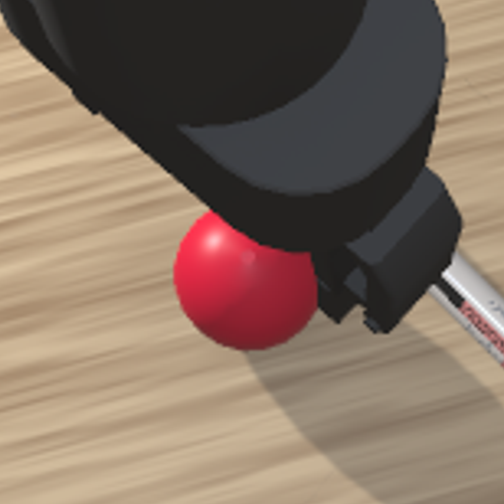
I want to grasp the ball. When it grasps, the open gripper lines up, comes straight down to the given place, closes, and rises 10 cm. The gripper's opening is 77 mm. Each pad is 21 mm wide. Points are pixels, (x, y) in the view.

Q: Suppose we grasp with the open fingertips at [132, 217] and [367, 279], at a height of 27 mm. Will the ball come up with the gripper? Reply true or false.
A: true
